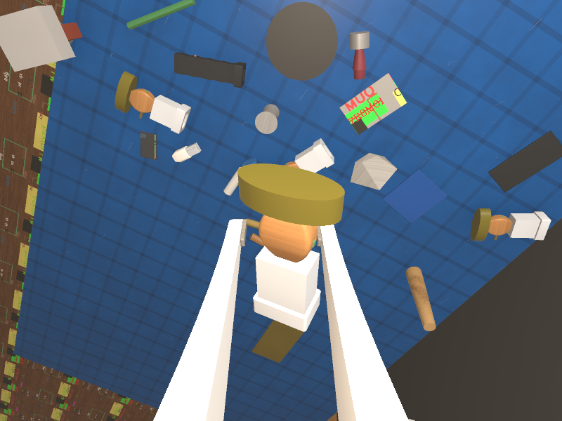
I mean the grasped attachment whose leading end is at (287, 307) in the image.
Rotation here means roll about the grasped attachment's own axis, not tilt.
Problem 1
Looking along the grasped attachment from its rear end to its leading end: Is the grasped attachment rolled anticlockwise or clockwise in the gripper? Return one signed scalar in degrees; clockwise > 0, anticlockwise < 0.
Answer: +26
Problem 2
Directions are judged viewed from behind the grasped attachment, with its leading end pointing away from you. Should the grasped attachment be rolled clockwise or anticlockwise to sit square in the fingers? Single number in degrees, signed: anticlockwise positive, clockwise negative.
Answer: +26
